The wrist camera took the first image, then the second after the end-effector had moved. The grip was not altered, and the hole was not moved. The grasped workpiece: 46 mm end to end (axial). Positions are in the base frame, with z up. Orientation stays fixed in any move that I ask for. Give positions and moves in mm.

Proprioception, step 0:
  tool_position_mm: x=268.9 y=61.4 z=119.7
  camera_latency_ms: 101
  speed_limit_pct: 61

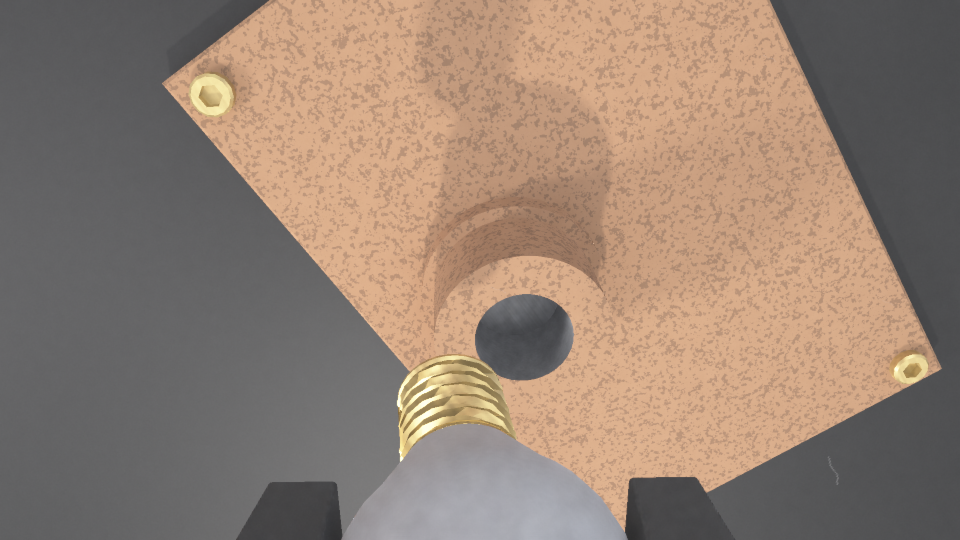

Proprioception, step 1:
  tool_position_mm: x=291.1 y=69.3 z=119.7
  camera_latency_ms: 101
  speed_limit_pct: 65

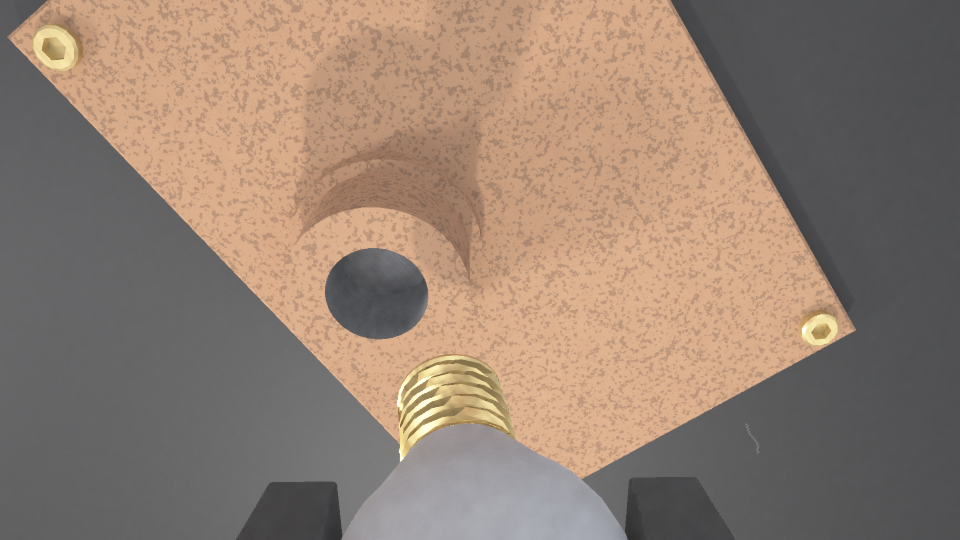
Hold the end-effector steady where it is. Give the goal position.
x=291.1 y=69.3 z=119.7
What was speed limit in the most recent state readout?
65%
